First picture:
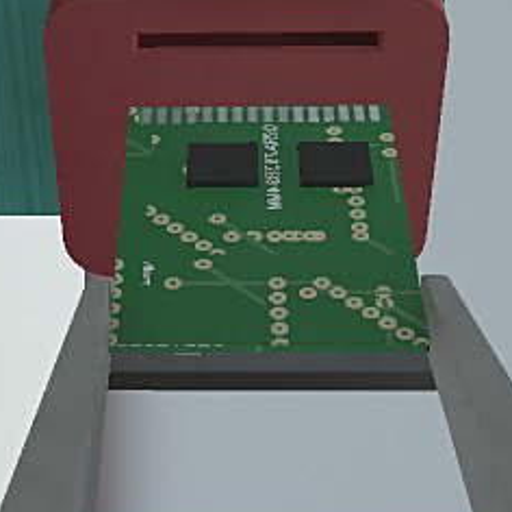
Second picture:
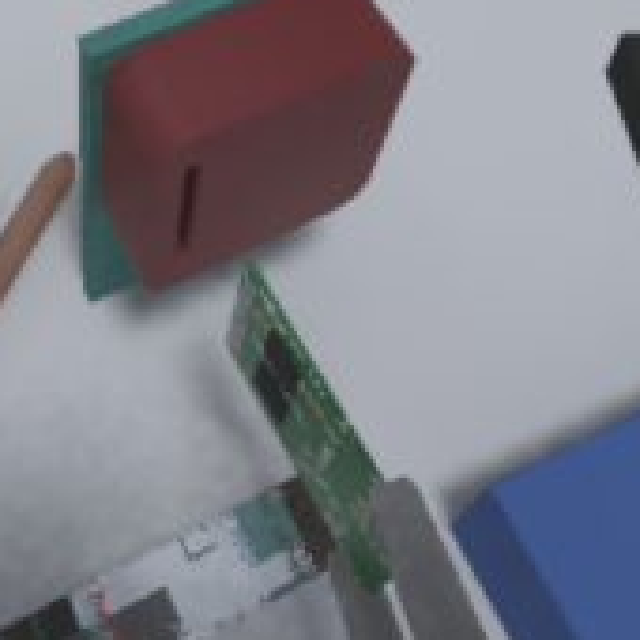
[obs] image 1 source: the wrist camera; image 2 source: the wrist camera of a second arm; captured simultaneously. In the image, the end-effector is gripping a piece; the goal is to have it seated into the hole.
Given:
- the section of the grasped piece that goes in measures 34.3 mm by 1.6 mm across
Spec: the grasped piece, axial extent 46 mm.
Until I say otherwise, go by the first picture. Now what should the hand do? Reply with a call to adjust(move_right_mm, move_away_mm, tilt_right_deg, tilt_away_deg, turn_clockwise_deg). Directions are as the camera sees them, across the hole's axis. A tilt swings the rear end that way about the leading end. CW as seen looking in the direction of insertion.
adjust(0.2, 0.0, 0, -1, 0)
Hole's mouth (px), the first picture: (257, 42)
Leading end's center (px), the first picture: (258, 110)
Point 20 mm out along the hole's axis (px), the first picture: (260, 118)
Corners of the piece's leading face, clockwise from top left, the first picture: (130, 106), (388, 104), (387, 114), (130, 116)
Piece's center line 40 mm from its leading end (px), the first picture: (267, 310)
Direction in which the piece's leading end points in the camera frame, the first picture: [0.02, -0.65, 0.76]
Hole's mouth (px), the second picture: (187, 214)
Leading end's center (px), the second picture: (237, 303)
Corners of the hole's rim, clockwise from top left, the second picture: (188, 170), (200, 165), (186, 253), (176, 258)
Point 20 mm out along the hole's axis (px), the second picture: (243, 313)
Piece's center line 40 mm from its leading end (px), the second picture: (371, 534)
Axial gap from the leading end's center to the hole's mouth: 18 mm
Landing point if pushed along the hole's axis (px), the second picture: (187, 215)
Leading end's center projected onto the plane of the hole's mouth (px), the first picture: (255, 42)
